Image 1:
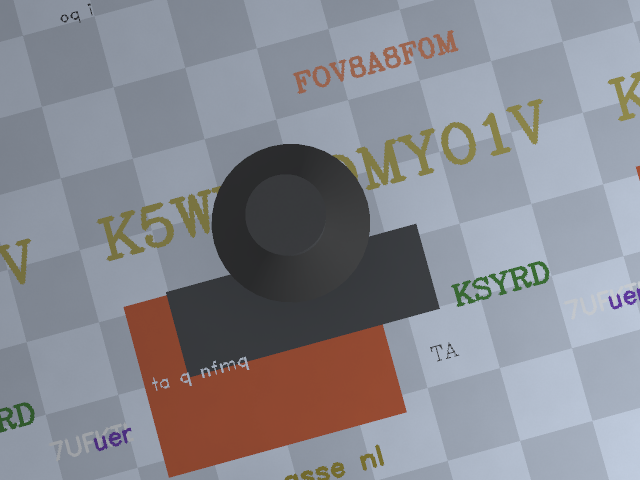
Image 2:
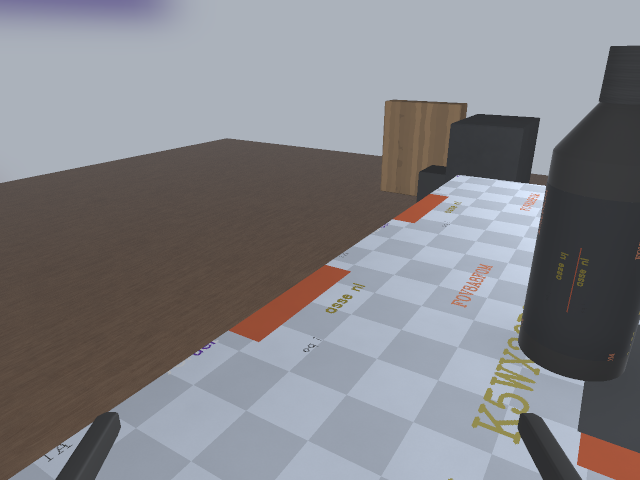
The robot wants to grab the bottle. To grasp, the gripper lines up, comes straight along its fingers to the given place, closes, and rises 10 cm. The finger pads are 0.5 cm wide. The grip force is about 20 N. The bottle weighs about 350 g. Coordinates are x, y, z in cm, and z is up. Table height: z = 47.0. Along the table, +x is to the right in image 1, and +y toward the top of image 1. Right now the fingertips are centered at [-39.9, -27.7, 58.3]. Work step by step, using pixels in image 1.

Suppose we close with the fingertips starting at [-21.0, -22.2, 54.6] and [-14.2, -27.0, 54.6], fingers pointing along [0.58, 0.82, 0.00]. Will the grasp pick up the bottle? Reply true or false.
Open fingertips: [162, 161] and [307, 263]
Their height above the table: 7.6 cm
Way in: a finger hits the bottle at [285, 295].
Answer: false
